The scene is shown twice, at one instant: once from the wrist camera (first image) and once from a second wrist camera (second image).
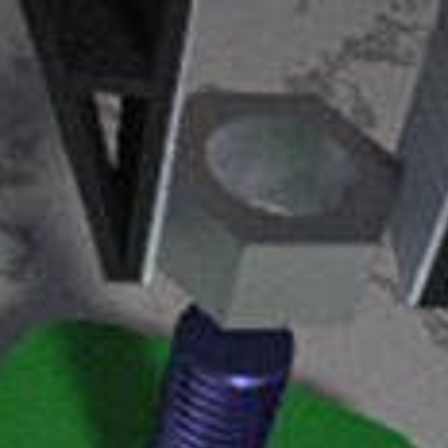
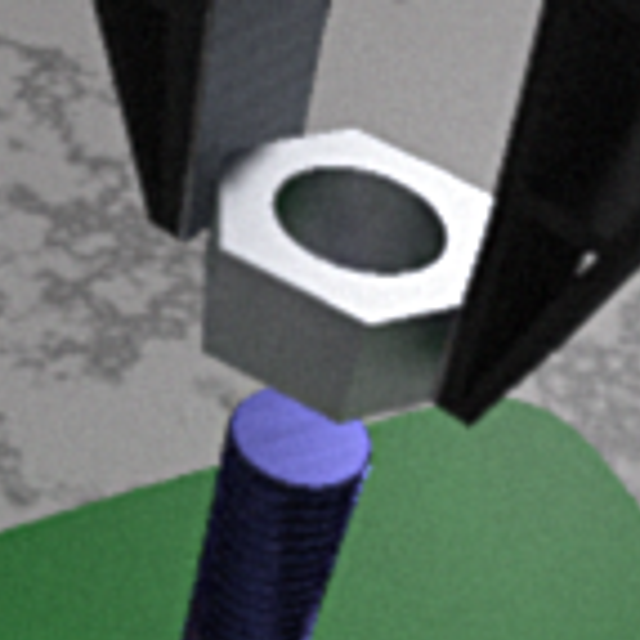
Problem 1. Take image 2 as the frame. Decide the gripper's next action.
It's lined up and straight, so guide it straight on.
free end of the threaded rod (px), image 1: (236, 335)
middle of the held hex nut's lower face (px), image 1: (260, 248)
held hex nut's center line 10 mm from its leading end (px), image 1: (281, 165)
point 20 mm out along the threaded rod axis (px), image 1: (277, 182)
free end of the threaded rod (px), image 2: (301, 434)
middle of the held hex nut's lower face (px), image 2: (333, 322)
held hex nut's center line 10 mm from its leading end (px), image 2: (360, 220)
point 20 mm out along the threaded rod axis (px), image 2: (352, 244)
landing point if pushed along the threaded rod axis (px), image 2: (303, 433)
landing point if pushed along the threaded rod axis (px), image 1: (236, 337)
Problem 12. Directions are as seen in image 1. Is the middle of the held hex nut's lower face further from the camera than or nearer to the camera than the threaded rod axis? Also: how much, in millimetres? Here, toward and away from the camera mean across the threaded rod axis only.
nearer, 0.2 mm
